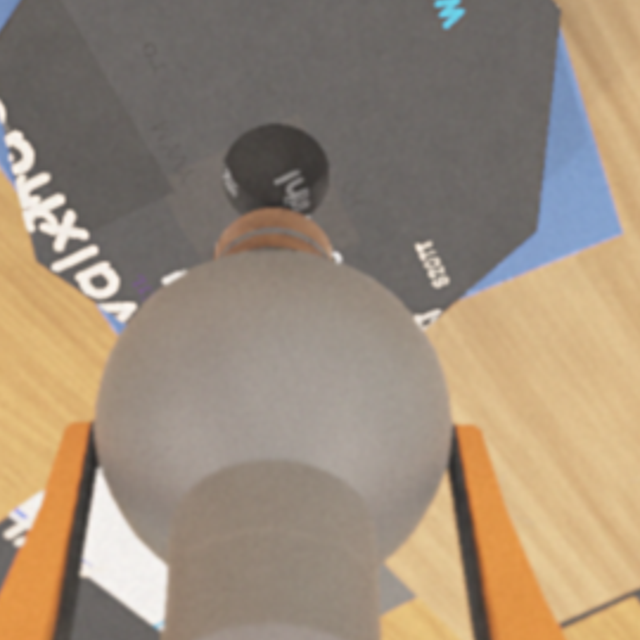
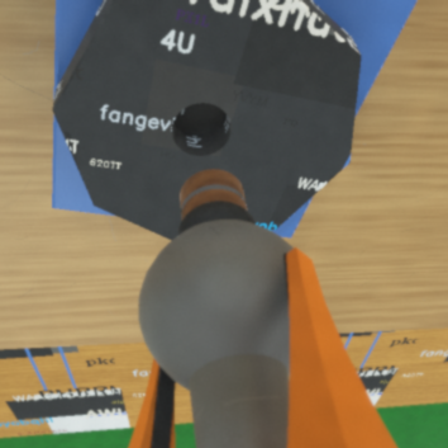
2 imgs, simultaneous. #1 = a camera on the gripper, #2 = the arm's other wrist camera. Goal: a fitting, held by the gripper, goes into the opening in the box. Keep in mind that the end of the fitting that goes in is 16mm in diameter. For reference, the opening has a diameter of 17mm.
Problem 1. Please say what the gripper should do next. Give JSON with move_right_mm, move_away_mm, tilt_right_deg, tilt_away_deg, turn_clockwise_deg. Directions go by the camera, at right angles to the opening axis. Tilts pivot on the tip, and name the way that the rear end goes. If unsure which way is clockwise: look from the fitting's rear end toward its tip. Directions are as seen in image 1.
{"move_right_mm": 0.2, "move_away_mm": 0.0, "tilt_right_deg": 0, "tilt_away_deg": 0, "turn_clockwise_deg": 0}
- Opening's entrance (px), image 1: (275, 176)
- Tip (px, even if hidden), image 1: (273, 261)
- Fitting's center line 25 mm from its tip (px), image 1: (273, 367)
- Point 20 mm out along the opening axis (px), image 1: (275, 236)
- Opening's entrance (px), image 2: (201, 130)
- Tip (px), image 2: (211, 193)
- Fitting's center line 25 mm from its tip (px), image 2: (222, 269)
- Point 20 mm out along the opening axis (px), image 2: (208, 176)
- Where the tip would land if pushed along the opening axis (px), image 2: (202, 130)
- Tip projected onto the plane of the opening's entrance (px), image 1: (274, 177)
